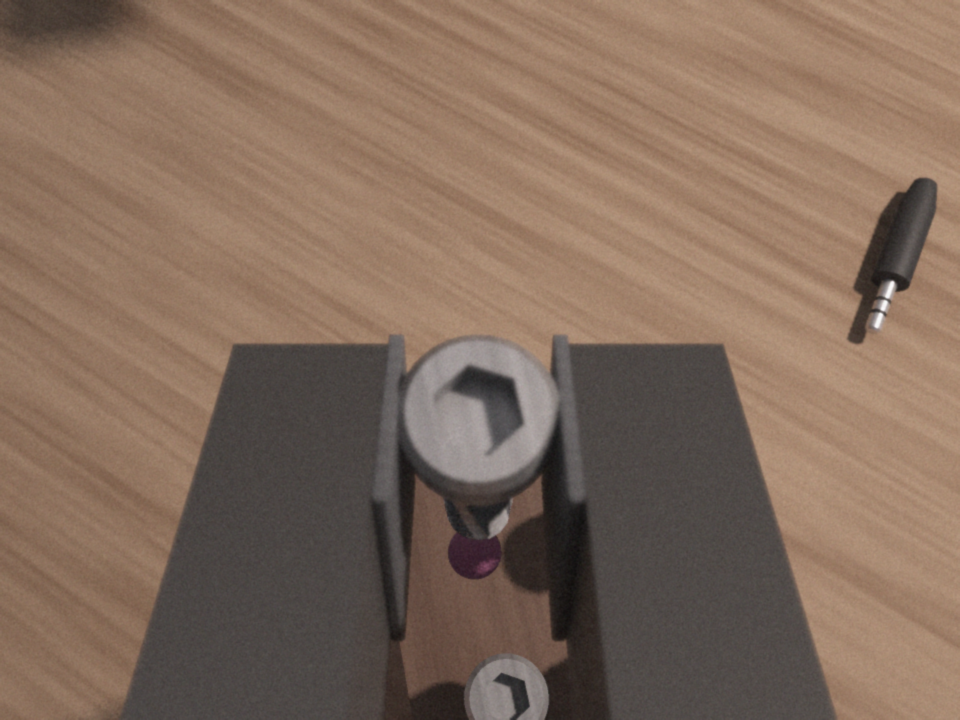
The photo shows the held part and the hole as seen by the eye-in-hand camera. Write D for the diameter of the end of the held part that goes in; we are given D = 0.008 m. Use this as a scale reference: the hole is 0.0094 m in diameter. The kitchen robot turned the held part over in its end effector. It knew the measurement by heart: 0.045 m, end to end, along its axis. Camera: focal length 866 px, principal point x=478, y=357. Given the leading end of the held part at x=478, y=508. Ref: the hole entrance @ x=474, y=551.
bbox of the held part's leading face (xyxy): [447, 477, 509, 539]
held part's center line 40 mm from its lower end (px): x=478, y=426
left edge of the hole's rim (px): x=447, y=551
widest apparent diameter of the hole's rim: 55 px
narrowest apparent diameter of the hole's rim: 54 px
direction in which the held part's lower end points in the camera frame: [0.00, 0.33, 0.95]
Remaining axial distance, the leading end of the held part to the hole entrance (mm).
Unclear from nearly end-on: roughly 35 to 51 mm. A side view would settle it.
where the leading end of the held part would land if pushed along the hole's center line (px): x=478, y=551
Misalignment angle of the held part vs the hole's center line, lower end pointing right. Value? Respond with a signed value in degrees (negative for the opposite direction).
0
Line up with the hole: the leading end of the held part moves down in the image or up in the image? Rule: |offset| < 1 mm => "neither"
neither
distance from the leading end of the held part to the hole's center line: 0.7 mm
